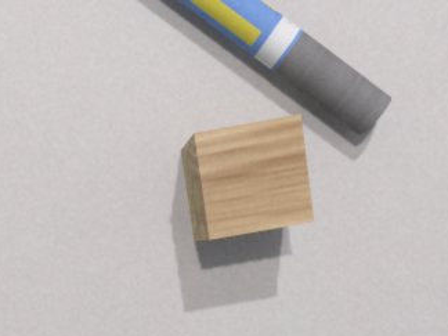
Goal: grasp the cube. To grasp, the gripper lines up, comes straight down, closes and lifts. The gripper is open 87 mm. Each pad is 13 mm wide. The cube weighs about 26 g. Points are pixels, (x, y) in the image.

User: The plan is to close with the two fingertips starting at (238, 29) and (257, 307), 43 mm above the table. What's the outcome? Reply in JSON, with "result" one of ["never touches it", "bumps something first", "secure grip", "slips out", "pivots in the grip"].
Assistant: {"result": "never touches it"}
